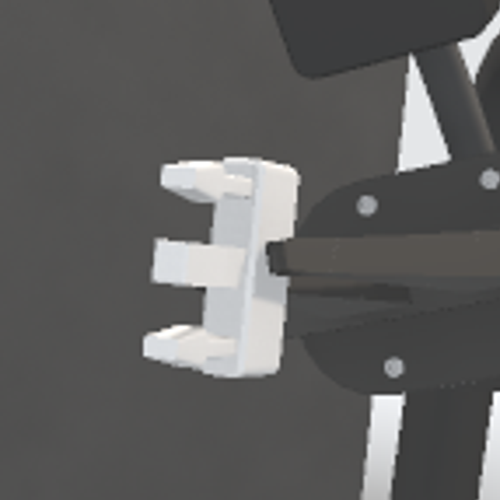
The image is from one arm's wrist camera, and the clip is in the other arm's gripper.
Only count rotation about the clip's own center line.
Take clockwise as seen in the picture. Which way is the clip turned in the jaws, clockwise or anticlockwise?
Clockwise

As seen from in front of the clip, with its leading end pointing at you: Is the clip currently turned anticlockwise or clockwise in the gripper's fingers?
Clockwise

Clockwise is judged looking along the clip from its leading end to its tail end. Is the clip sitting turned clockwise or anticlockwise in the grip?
Clockwise

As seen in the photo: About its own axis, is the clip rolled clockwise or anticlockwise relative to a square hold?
Clockwise
